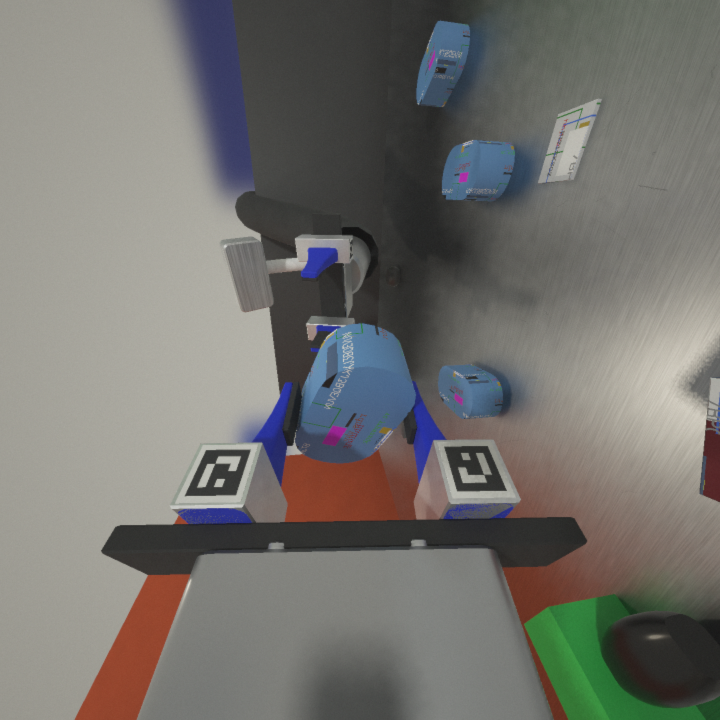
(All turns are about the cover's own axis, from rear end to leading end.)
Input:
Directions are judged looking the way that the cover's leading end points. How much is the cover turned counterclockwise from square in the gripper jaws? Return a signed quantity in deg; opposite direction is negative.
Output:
-24
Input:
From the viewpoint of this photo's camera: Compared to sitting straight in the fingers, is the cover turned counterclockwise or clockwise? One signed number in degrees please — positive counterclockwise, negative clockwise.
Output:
-24
